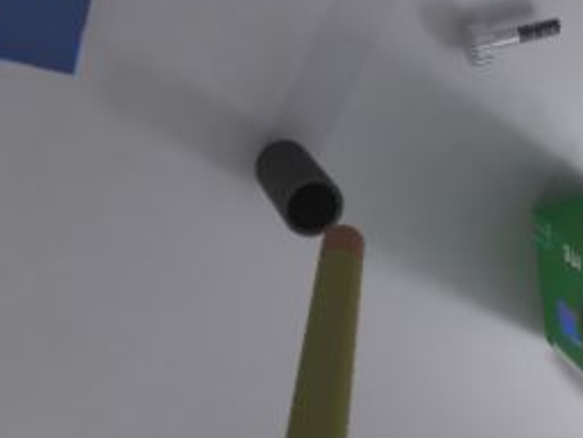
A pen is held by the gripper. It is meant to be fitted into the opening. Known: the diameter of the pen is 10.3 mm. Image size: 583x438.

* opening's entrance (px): [313, 207]
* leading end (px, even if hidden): [343, 243]
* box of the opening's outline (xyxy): [288, 182, 337, 231]
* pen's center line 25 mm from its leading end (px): [337, 288]
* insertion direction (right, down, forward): [-0.25, -0.33, 0.91]
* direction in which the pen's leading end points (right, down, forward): [0.10, -0.34, 0.93]
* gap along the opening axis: 24.4 mm
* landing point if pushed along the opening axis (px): [316, 207]
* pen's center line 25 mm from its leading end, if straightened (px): [376, 286]

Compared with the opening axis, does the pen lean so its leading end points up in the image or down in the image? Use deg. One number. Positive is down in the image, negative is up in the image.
0

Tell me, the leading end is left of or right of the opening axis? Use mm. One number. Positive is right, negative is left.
0.8
